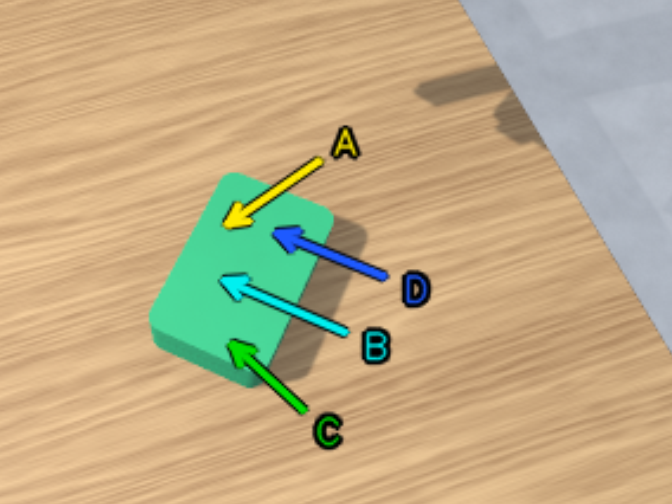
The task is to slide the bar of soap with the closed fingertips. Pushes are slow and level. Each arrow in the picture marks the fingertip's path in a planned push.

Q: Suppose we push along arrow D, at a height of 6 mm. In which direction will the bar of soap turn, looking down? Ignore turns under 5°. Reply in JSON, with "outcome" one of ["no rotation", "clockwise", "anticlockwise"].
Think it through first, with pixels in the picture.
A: The push goes from (383, 276) to (277, 233).
In the picture, it goes mostly left.
The center of mass is at (242, 278). Projected to the push's height, it's at (241, 283).
The push's line passes above the center of mass.
Pushing left, above the center of mass, turns it counterclockwise.
Answer: {"outcome": "anticlockwise"}
